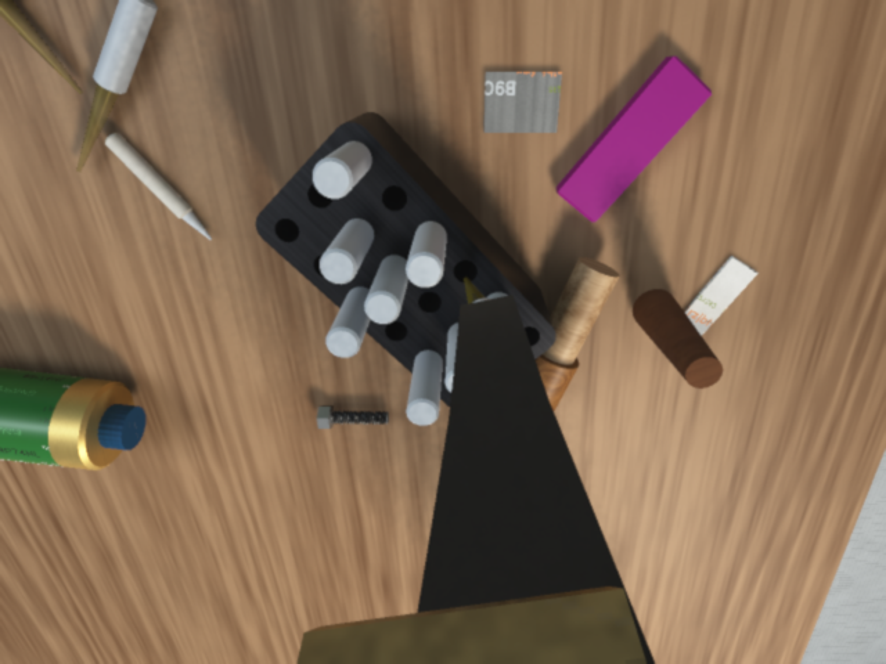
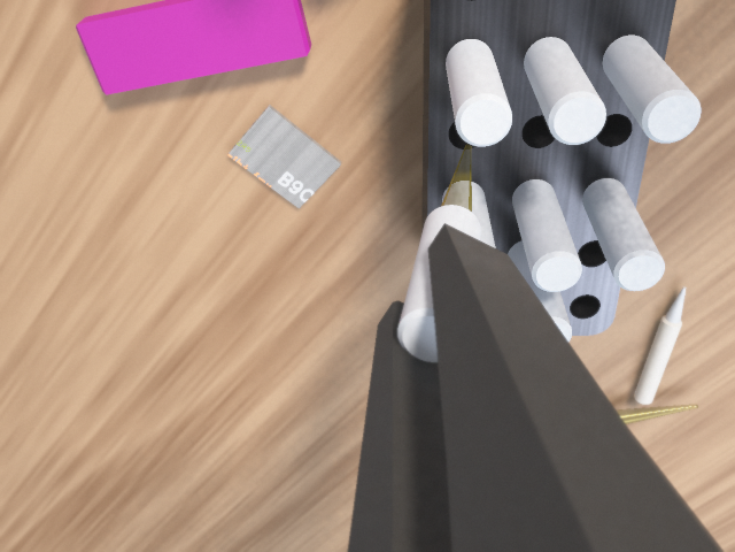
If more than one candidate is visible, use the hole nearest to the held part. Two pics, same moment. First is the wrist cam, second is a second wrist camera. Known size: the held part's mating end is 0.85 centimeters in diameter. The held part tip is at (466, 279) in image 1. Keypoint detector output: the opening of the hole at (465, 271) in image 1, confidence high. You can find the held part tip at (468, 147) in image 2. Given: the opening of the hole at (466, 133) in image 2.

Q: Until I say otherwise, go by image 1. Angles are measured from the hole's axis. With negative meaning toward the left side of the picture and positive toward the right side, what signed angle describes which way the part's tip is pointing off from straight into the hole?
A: -7°
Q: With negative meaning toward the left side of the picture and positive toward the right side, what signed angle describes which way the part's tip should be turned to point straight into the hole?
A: +7°
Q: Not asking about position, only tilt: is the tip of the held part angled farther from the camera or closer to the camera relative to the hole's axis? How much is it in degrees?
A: Farther, 5°
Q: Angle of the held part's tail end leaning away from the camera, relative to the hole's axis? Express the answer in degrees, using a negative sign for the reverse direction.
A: -5
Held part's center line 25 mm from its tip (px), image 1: (475, 298)
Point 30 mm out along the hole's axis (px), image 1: (465, 300)
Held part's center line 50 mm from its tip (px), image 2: (449, 244)
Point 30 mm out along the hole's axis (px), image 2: (475, 184)
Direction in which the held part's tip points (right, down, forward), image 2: [0.18, -0.55, 0.81]
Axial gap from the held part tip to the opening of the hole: 9.0 mm
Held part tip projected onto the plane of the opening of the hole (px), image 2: (465, 133)
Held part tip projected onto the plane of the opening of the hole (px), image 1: (465, 271)
